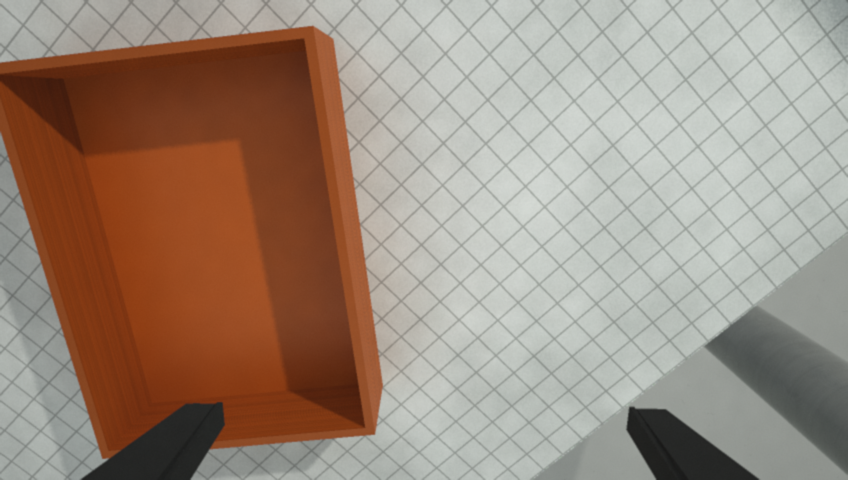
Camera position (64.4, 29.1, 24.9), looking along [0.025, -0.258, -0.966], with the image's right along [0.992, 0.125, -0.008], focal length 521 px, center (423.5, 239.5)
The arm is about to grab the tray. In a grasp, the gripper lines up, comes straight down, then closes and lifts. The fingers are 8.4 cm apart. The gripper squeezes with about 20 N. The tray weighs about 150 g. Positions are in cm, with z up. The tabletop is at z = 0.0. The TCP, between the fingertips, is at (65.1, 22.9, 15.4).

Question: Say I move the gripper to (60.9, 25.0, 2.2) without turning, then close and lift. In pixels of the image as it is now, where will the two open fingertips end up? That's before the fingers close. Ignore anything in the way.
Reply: (242, 185) and (433, 187)

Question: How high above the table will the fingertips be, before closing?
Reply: 2.2 cm

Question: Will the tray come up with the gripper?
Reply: Yes.

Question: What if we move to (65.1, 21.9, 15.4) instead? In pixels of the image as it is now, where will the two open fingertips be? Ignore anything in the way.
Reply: (223, 451) and (617, 455)

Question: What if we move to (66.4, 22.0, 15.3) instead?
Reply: (283, 450) and (674, 454)

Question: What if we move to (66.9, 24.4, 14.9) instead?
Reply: (318, 345) and (715, 350)

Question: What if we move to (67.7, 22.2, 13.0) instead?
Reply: (358, 390) and (684, 394)

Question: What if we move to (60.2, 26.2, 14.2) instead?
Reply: (18, 218) and (412, 221)
